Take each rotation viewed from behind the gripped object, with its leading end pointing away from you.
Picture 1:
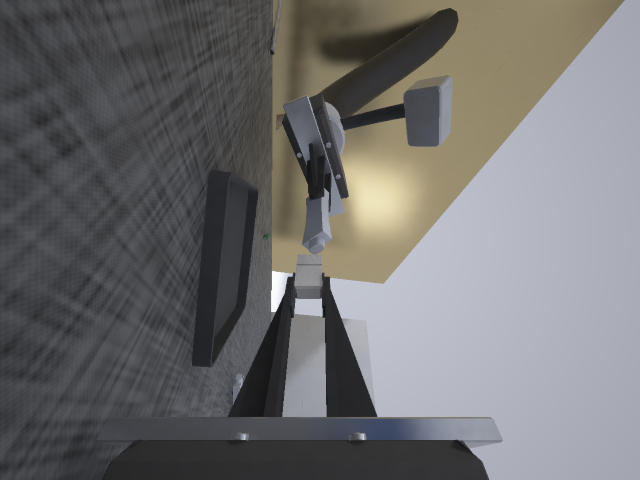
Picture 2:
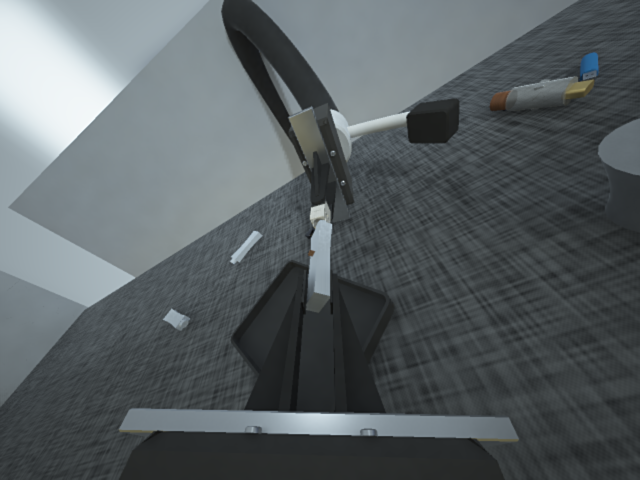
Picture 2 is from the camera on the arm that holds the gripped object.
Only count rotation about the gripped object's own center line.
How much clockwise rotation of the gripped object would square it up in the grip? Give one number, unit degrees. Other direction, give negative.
-22
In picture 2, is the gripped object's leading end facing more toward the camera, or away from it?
away
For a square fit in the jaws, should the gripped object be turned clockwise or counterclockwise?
counterclockwise
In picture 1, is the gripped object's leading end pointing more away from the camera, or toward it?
toward
